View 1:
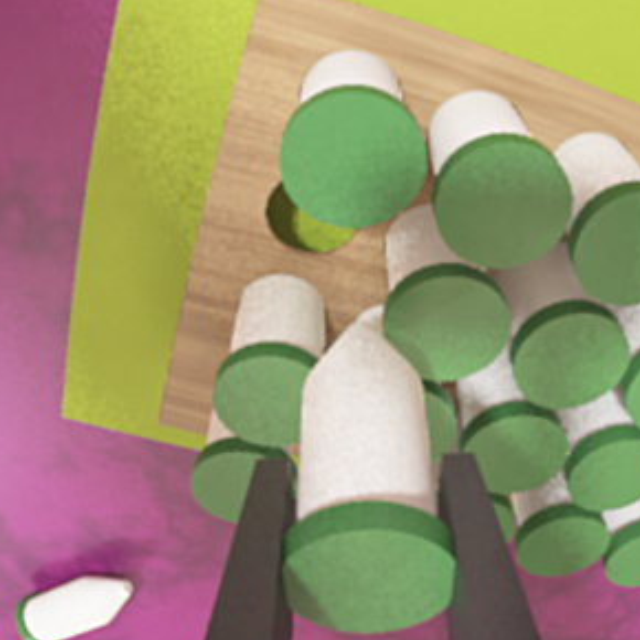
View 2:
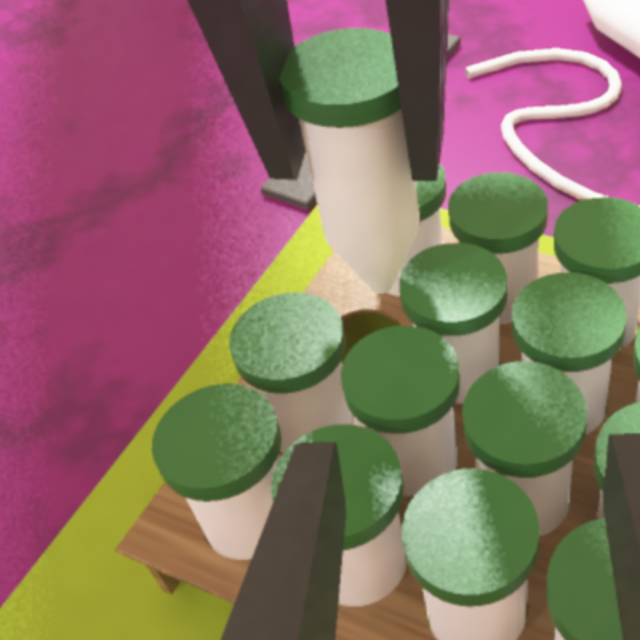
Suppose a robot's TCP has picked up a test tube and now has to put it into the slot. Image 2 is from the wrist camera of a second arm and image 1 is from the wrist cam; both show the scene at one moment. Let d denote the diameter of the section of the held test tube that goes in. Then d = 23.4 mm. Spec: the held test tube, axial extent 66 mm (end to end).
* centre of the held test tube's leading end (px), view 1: [361, 331]
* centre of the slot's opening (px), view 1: [313, 214]
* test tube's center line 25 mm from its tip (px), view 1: [363, 408]
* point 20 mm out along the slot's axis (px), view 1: [310, 254]
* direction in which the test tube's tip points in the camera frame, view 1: [-0.01, -0.59, 0.81]
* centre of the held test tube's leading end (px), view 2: [381, 285]
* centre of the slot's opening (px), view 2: [363, 339]
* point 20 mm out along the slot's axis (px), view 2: [354, 293]
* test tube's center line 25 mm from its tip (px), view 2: [369, 213]
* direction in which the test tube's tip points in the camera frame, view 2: [0.05, 0.68, 0.73]
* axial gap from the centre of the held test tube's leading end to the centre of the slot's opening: 35 mm
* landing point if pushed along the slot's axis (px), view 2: [395, 369]
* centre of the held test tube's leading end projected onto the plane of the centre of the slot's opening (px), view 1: [358, 250]
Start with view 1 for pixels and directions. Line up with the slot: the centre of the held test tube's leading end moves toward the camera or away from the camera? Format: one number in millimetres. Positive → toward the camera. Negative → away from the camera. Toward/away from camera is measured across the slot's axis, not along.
10
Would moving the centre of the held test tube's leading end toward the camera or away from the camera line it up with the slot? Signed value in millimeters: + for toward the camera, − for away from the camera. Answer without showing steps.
10
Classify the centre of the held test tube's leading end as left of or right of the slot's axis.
right
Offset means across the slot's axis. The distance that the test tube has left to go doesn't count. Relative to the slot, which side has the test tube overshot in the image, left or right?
Right
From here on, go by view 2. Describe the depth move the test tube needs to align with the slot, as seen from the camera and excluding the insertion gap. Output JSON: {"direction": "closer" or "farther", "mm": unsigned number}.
{"direction": "farther", "mm": 13}
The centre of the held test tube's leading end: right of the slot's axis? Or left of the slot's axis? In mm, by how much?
right, 8 mm
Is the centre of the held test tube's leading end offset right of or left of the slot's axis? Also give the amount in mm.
right, 8 mm
